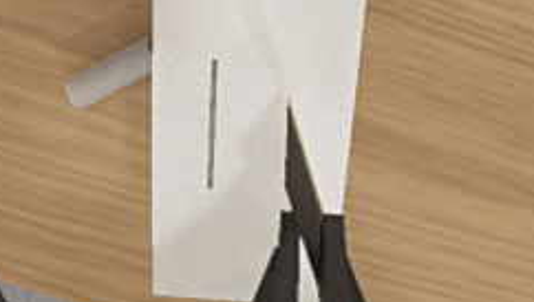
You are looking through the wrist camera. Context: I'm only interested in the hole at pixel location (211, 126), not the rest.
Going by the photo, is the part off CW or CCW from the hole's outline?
It's off 20° CCW.
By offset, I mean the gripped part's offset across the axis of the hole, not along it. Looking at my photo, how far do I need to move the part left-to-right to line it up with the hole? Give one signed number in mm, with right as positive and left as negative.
-19 mm
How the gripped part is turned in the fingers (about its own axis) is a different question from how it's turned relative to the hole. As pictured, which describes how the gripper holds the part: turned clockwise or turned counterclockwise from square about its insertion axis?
It's held turned counterclockwise from square.
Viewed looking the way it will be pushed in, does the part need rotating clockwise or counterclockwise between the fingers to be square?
clockwise
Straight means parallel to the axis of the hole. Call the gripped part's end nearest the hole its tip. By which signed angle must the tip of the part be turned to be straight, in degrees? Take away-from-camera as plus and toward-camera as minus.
-2°
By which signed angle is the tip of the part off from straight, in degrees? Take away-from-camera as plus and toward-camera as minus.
+2°
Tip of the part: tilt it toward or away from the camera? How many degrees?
Toward, 2°
